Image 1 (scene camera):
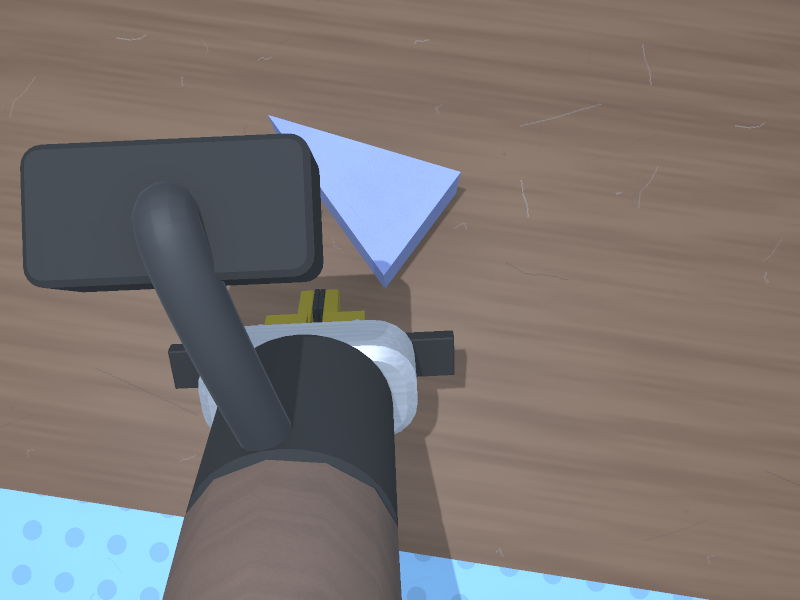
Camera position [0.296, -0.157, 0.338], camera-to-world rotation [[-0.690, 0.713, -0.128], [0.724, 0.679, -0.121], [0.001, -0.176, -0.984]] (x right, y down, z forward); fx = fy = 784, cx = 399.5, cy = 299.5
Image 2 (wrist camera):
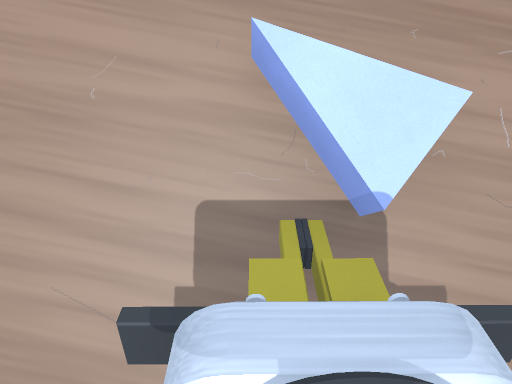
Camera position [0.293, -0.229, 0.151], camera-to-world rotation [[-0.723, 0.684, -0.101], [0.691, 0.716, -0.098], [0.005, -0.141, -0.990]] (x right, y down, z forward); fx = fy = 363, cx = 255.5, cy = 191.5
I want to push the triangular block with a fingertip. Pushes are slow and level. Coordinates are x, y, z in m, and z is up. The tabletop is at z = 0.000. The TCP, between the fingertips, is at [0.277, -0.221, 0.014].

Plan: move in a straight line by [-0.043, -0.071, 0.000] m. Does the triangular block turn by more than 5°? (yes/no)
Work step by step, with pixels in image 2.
The push goes from [300, 228] to [253, 30].
In image 2, it goes mostly up.
The center of mass is at [356, 118].
The push's line passes left of the center of mass.
Pushing up, left of the center of mass, turns it clockwise.
Answer: yes

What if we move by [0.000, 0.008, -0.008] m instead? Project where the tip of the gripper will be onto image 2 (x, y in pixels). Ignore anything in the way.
[311, 244]

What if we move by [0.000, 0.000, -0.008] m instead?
[297, 229]

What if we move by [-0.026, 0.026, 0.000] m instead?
[398, 231]
